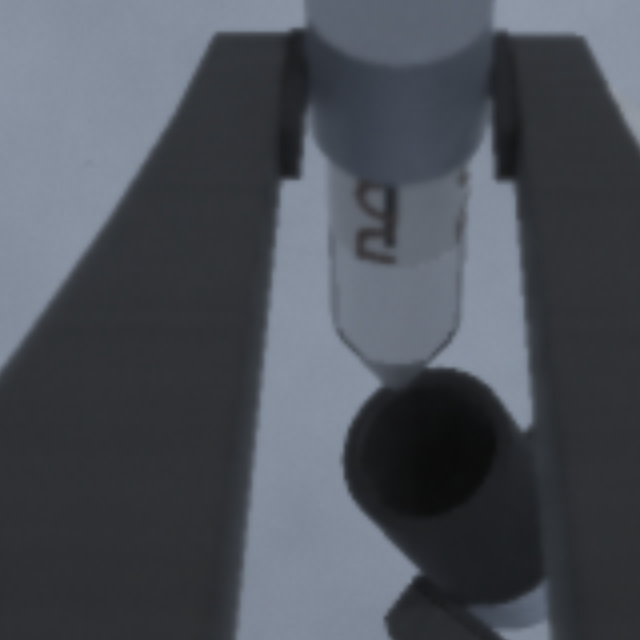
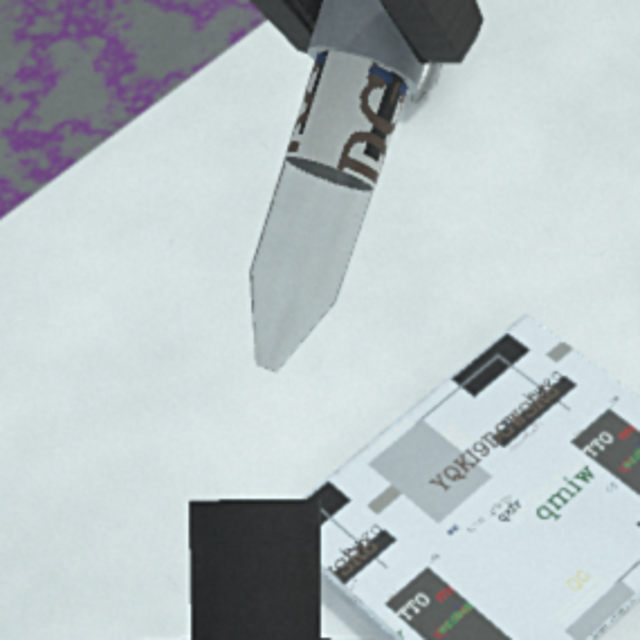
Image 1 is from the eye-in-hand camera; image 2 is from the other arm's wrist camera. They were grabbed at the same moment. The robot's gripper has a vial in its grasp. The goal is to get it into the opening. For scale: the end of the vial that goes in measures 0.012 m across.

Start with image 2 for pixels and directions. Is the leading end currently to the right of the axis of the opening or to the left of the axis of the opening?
Right
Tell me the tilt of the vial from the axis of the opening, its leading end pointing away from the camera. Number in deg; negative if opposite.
+9
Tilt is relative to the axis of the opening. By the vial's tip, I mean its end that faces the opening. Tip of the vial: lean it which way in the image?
Right
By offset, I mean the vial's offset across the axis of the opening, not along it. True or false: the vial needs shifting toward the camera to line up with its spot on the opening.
False
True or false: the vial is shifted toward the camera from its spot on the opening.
True
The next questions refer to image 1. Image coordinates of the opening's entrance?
(425, 448)
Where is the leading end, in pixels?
(395, 376)
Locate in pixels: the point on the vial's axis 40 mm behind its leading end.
(398, 94)
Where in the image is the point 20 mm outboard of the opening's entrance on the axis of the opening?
(360, 369)
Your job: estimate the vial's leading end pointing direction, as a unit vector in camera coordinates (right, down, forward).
[0.01, 0.65, 0.76]
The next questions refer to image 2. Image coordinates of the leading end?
(266, 368)
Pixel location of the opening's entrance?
(254, 500)
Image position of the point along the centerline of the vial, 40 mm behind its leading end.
(370, 48)
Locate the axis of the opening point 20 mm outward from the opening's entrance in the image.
(253, 350)
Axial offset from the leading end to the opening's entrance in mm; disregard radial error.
17.3 mm
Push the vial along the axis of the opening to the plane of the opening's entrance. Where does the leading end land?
(267, 499)
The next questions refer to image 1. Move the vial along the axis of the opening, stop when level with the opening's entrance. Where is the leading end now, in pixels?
(450, 444)
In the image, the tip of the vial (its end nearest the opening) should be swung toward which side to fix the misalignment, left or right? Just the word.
right
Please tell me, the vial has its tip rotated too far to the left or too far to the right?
Too far to the left.
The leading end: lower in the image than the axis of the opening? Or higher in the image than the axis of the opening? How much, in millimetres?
0.0 mm
